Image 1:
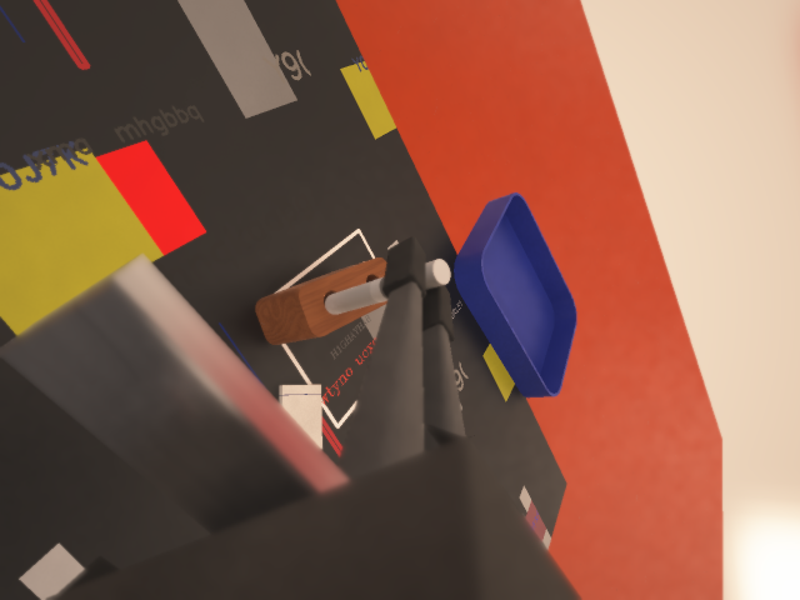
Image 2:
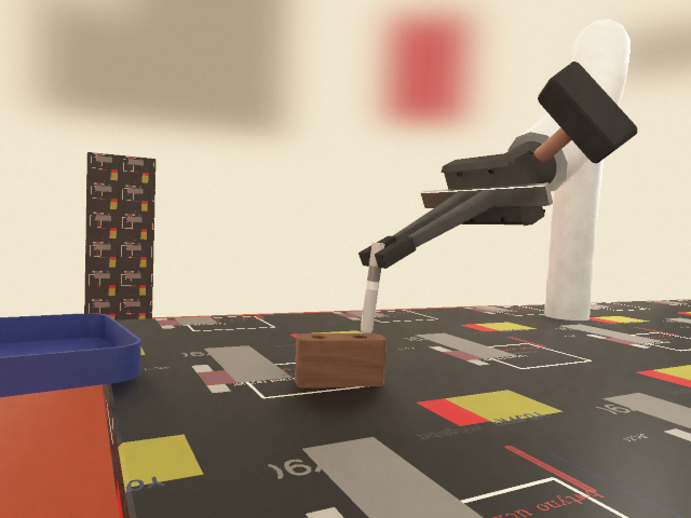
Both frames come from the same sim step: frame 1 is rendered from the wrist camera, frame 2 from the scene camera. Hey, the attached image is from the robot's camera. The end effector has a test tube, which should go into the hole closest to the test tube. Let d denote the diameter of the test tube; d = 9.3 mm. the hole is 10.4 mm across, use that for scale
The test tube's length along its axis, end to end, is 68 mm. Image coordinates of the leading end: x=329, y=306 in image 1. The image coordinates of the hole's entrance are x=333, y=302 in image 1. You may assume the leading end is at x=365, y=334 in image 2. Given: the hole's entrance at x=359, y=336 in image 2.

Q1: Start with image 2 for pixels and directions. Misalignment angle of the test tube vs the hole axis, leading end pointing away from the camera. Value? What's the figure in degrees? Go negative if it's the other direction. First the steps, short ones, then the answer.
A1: If it were straight, the test tube would be seen about 79° from end-on
It's seen about 78° from end-on
Its rear end leans 79 - 78 = 1° nearer to the camera, so its leading end points further from the camera
Final answer: 1
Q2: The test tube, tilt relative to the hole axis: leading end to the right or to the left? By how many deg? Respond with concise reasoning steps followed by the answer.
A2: Leading end at x=365, y=334
50 mm back along its center line: x=375, y=267
If it were straight, that would be at x=368, y=266
The difference has a component of 6.4 px to the right
At about 1.38 px/mm, that's 6.4 / 1.38 = 4.6 mm
Its rear end leans asin(4.6 / 50) = 5° that way, so its leading end points to the left
Final answer: 5° left
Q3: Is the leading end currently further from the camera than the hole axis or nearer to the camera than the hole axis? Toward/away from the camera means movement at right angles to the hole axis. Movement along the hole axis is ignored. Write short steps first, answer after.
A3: Image 2: leading end at x=365, y=334, hole at x=359, y=336
Image 1: leading end at x=329, y=306, hole at x=333, y=302
Let g be the gap along the axis, d the offset away from image 2's camera, and s the offset to the right in image 2
s ≈ 4.3 mm
In image 2 it looks 2.1 mm out along the axis: 0.98 g + 0.2 d = 2.1
In image 1 it looks 1.2 mm across the axis (down is positive): 0.99 d - 0.14 s = 1.2
Solving: g = 1.8 mm, d = 1.8 mm
Final answer: Further
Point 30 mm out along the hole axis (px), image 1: x=380, y=290
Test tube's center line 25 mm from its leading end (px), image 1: x=364, y=295
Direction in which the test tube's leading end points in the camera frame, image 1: [-0.69, 0.19, 0.70]
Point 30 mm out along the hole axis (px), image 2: x=361, y=296
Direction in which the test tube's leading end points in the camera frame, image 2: [-0.13, 0.99, 0.08]
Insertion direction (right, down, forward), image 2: [-0.04, 1.00, 0.05]
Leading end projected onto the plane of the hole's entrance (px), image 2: x=365, y=336
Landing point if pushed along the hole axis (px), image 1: x=326, y=306
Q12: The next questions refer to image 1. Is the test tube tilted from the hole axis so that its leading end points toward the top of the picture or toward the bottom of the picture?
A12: Down
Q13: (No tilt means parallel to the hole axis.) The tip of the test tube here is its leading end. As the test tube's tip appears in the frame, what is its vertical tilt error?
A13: Tip tilted down
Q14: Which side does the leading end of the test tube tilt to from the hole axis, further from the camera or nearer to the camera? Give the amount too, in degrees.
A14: 5° further
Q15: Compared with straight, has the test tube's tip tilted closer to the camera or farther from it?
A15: Farther from the camera.
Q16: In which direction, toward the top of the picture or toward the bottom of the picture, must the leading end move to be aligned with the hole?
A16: Up
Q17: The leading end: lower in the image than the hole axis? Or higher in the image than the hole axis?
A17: Lower
